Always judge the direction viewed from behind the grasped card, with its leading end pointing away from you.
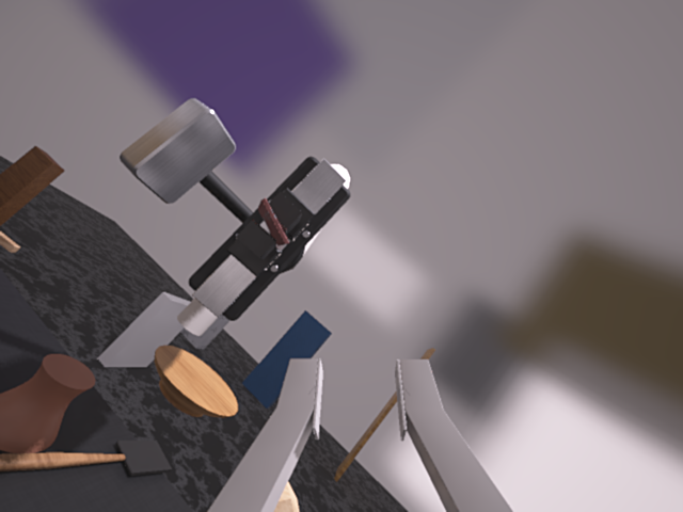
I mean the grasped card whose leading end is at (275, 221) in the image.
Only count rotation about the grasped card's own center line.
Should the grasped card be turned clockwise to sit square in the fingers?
Yes
